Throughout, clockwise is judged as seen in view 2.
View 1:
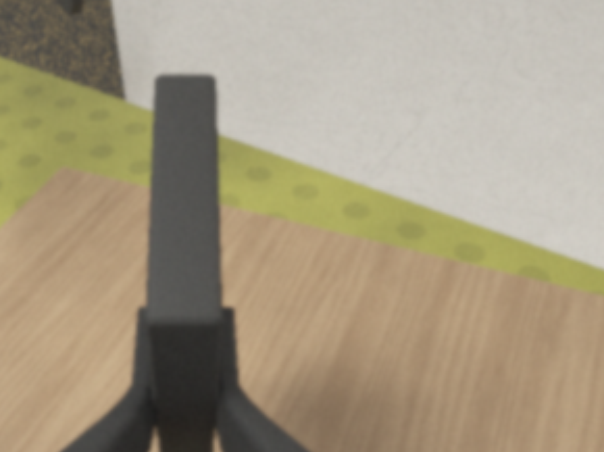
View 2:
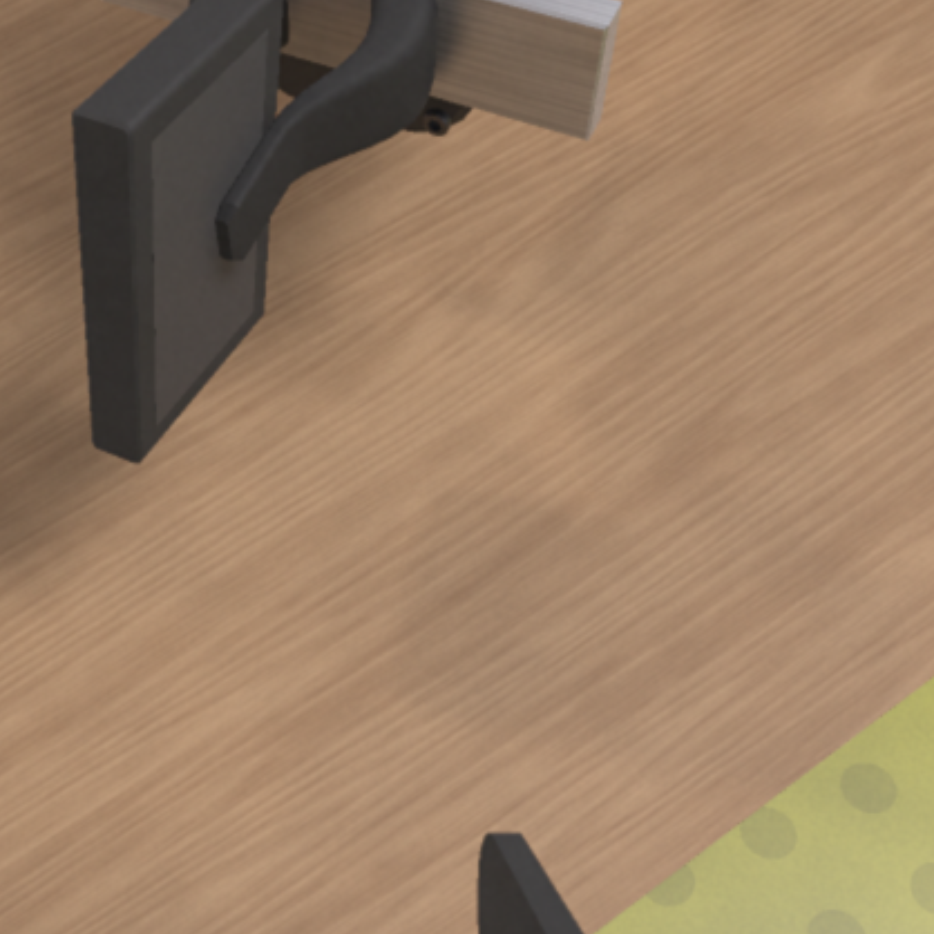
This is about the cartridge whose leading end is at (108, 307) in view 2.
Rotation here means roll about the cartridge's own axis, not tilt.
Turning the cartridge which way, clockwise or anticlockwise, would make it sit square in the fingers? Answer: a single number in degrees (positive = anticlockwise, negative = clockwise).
0
